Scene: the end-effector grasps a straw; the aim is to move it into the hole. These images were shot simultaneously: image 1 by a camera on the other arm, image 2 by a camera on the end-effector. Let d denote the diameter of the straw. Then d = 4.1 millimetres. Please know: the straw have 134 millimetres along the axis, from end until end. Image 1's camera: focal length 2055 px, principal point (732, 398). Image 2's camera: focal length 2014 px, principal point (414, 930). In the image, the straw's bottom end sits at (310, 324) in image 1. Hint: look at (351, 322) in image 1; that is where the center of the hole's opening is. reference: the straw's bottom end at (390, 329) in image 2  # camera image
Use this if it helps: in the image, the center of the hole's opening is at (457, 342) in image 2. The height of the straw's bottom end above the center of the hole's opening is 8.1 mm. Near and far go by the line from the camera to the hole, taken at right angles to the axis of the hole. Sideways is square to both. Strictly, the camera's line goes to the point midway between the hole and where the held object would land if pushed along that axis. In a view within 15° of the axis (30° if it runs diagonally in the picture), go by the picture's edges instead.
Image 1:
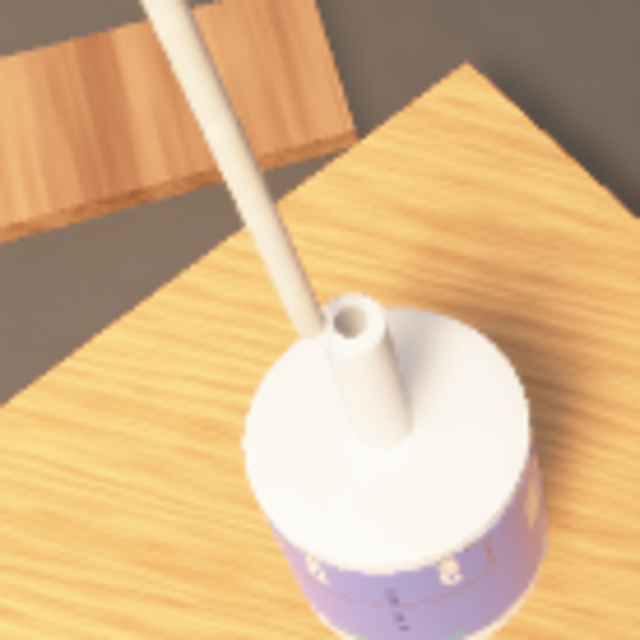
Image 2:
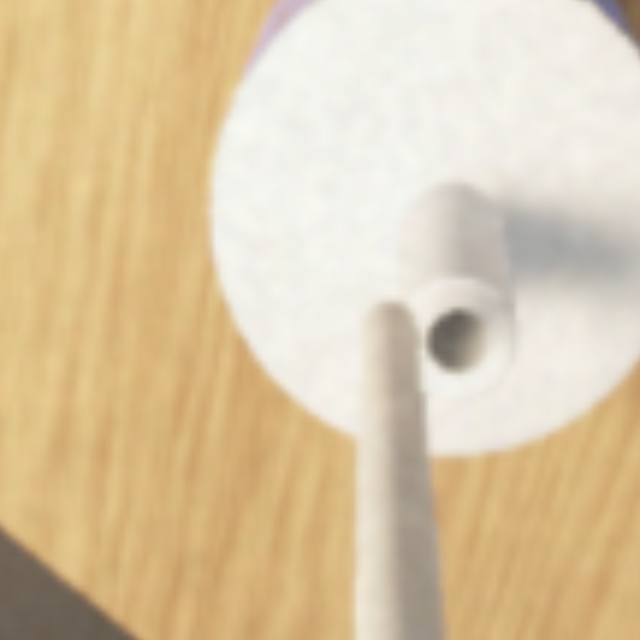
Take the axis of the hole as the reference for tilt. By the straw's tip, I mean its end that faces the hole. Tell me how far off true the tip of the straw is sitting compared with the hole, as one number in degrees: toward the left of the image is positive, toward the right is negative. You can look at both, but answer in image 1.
-2.3°
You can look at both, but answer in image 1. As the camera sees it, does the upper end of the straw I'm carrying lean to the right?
No
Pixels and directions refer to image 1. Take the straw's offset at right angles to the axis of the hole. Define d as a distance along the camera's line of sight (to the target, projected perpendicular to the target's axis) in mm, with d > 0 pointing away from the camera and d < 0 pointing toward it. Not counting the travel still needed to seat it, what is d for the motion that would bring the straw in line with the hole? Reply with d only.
3.1
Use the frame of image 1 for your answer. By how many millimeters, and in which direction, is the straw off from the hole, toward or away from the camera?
3.1 mm toward the camera
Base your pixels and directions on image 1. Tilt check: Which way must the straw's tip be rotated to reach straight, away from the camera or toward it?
The tip must be rotated 2.3° away from the camera.
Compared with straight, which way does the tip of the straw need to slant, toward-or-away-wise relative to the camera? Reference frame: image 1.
Away from the camera
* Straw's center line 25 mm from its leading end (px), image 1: (264, 220)
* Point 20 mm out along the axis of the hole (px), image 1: (326, 246)
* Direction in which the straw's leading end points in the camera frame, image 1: [0.04, 0.46, 0.89]
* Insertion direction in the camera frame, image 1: [-0.01, 0.44, 0.90]
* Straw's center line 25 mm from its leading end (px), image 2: (393, 430)
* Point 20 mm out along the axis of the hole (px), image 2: (462, 433)
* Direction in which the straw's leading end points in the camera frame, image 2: [-0.02, -0.50, 0.87]
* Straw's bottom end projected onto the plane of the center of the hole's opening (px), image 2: (391, 296)
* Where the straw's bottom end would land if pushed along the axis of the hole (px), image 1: (321, 353)
